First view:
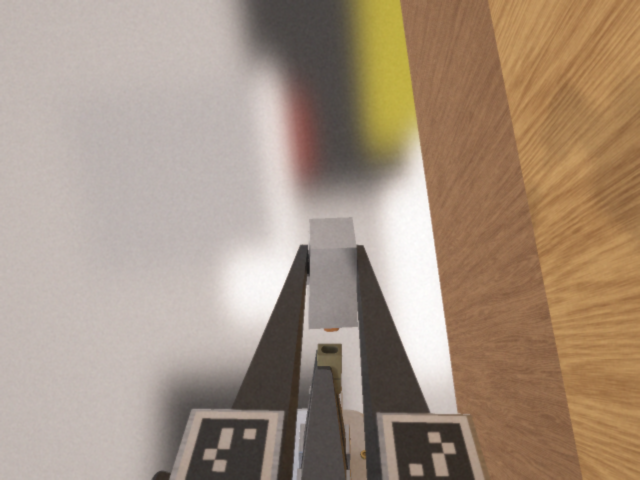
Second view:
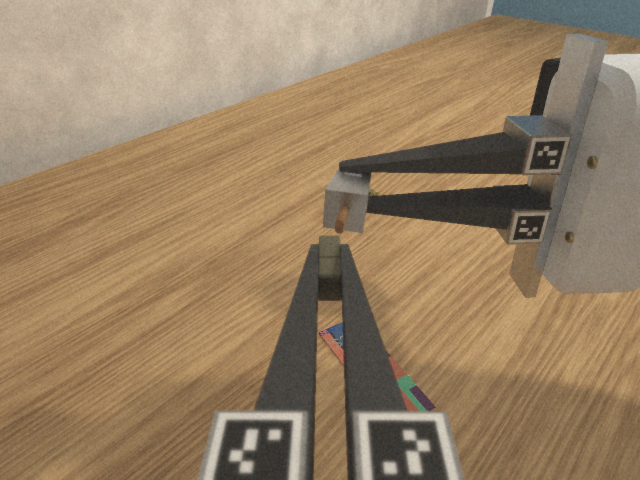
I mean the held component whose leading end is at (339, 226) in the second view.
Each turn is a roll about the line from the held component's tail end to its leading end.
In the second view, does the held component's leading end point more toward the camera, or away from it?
toward

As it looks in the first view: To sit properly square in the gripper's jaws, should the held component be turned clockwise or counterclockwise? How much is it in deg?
4° clockwise

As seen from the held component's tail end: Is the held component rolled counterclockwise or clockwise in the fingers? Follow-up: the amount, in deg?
4° counterclockwise
